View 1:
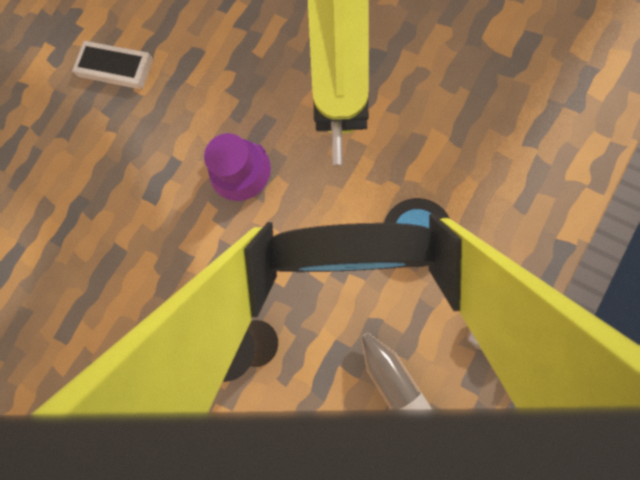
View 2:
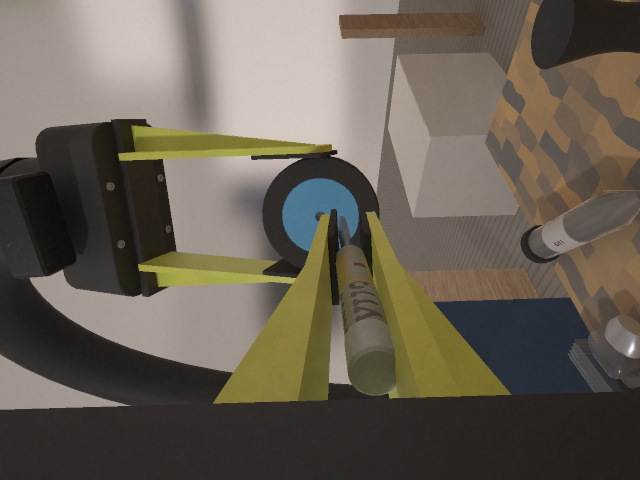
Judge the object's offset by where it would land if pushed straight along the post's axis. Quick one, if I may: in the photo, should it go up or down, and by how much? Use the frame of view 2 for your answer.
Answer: Up, 4.7 mm

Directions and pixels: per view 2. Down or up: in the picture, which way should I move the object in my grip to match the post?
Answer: up

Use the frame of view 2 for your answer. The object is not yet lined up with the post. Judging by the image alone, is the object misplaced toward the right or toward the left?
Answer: Toward the left

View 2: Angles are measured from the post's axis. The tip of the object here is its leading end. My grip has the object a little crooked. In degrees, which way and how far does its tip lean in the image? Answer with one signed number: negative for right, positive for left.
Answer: 3°
